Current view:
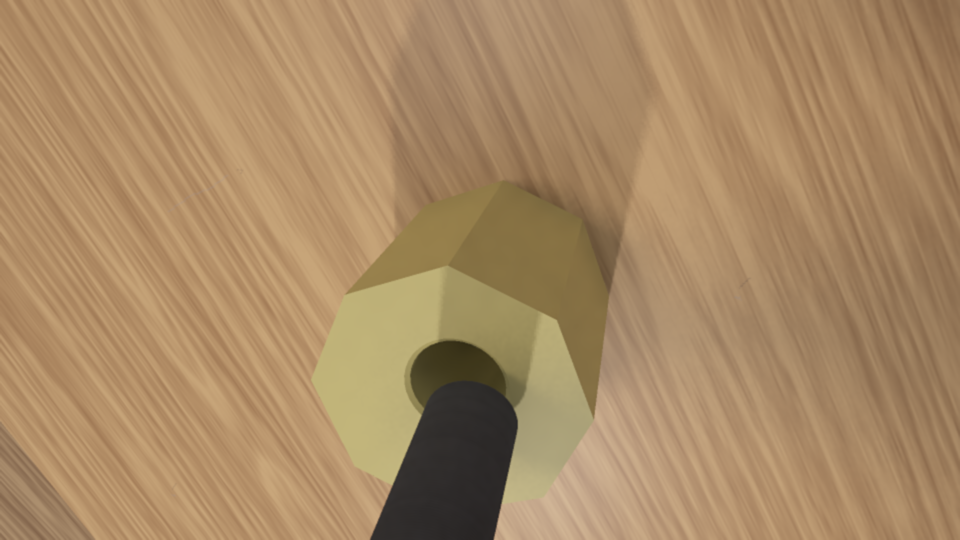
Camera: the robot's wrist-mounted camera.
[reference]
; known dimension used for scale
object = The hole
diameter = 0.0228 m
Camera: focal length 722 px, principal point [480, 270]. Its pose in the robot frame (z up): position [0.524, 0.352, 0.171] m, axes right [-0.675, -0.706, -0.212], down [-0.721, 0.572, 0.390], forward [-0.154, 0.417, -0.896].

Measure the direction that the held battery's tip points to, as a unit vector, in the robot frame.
[0.05, -0.01, -1.00]
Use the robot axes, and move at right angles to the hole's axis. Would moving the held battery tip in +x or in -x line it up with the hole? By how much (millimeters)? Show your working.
Move right ≈ -5.9 mm, along [-0.89, -0.45, 0.00]
Move away from the camera ≈ -1.5 mm, along [-0.45, 0.89, 0.00]
x: -5.9 × -0.89 + -1.5 × -0.45 = 5.9 mm
Final answer: +x, 5.9 mm
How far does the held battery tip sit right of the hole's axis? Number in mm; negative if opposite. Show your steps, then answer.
Tip at [471, 419], hole at [456, 386]
Gap along the axis ≈ 6.9 mm
Pushed straight in, it lands at [478, 401]
Its miss has a component of 25.8 px right
Scale that way ≈ 4.37 px/mm
Offset = 25.8 / 4.37 = 5.9 mm
Final answer: 5.9
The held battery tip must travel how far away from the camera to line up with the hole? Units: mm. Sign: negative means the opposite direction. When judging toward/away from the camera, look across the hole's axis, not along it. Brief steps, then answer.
Tip at [471, 419], hole at [456, 386]
Gap along the axis ≈ 6.9 mm
Pushed straight in, it lands at [478, 401]
Its miss has a component of 5.5 px away from the camera
Scale that way ≈ 3.59 px/mm
Offset = 5.5 / 3.59 = 1.5 mm
Final answer: -1.5
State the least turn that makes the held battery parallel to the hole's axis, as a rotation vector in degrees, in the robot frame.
[0, 3, 0]
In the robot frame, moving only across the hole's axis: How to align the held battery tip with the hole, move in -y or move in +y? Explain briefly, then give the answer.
Move right ≈ -5.9 mm, along [-0.89, -0.45, 0.00]
Move away from the camera ≈ -1.5 mm, along [-0.45, 0.89, 0.00]
y: -5.9 × -0.45 + -1.5 × 0.89 = 1.3 mm
Final answer: +y
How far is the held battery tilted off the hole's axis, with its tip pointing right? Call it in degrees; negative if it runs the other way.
-2
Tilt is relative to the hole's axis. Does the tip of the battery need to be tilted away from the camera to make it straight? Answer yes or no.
yes
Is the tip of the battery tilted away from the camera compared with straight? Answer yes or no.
no
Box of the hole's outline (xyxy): [409, 342, 505, 428]
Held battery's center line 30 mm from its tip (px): [439, 519]
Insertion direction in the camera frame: [0.21, -0.39, 0.90]
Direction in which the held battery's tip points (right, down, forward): [0.18, -0.43, 0.88]
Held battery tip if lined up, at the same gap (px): [448, 403]
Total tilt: 3 deg
